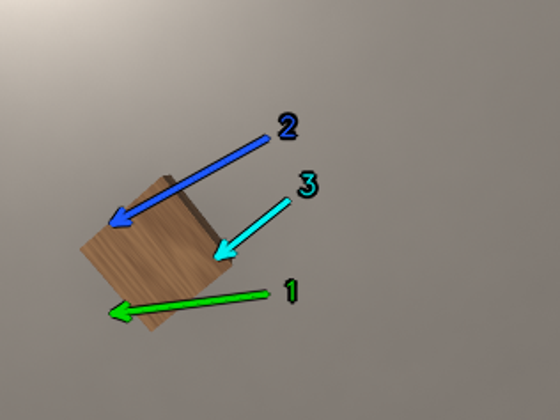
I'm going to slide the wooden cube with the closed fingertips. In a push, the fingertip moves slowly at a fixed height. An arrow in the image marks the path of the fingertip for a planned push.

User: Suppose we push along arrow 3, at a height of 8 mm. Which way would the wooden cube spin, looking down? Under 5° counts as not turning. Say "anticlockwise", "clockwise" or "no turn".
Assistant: clockwise
